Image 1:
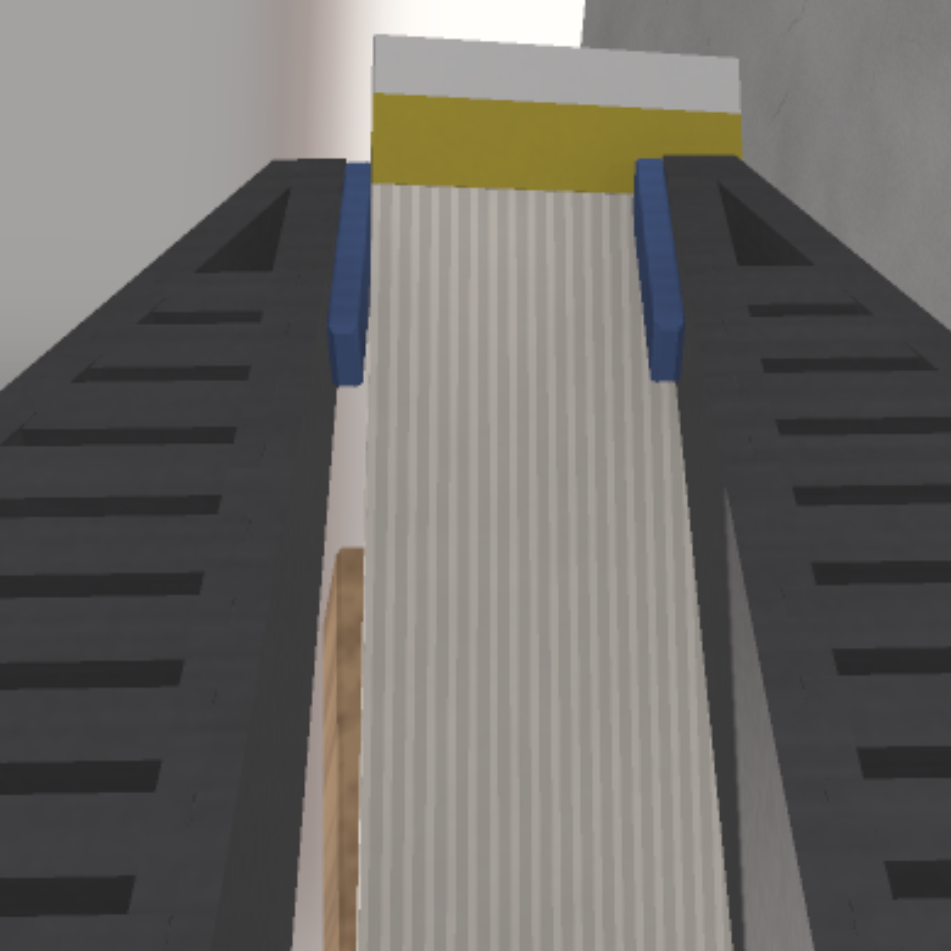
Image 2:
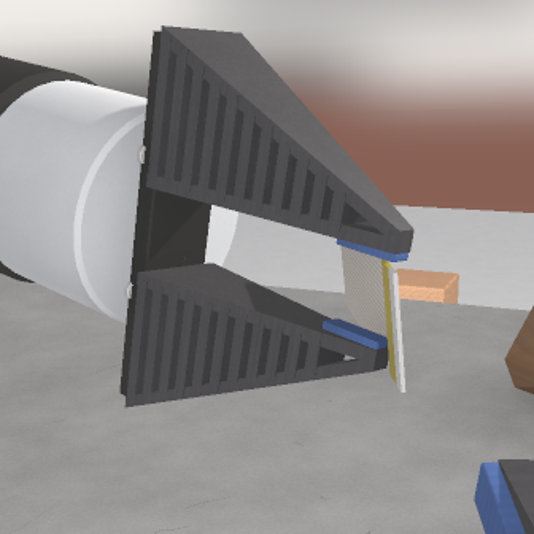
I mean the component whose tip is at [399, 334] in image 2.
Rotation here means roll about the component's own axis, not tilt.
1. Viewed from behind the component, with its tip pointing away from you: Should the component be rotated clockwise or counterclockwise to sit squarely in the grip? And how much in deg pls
Counterclockwise, 15°
